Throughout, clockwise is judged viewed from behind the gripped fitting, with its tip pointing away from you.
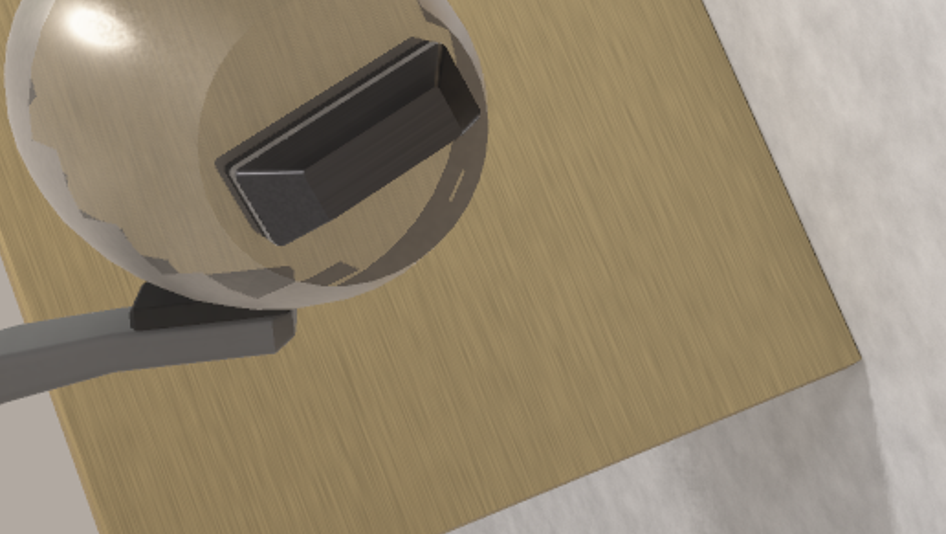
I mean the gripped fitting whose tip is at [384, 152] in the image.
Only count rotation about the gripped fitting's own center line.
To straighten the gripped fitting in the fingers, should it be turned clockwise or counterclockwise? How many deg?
Counterclockwise, 24 degrees
